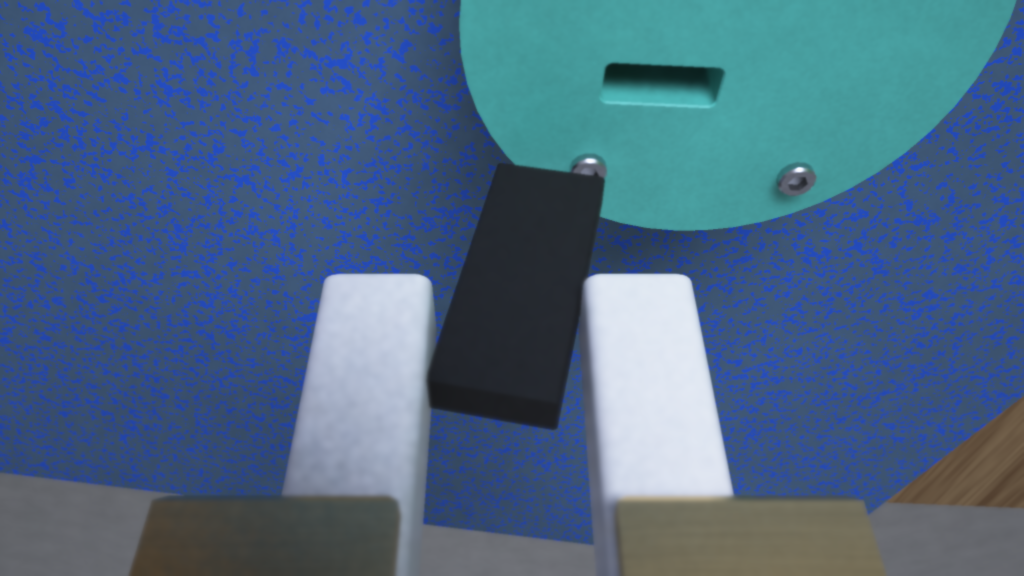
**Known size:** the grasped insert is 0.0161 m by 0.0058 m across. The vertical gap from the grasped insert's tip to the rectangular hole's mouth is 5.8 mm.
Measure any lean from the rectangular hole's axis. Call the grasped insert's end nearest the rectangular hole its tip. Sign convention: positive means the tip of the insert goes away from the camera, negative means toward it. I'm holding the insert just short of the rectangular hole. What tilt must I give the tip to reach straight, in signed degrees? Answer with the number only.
-2.4
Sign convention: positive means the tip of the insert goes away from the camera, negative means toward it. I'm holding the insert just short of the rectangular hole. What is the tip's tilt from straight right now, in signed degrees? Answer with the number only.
2.4
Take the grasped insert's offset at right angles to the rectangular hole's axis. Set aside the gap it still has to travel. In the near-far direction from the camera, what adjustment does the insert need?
Move it nearer the camera.
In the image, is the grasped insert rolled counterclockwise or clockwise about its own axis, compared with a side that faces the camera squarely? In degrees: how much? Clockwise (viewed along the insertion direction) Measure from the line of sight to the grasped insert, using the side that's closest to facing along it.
9.2 deg counterclockwise
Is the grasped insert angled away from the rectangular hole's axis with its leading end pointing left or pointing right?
Right
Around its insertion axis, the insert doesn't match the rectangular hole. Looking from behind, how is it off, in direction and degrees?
Counter-clockwise by 3.1°
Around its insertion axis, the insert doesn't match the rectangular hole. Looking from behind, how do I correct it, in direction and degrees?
Clockwise by 3.1°
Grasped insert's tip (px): (549, 184)
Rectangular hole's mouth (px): (661, 85)
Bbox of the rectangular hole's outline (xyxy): [599, 63, 725, 107]
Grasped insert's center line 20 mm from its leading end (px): (524, 281)
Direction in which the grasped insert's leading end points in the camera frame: [0.21, -0.73, 0.65]
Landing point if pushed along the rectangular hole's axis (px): (548, 159)
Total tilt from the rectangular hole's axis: 11.9 deg
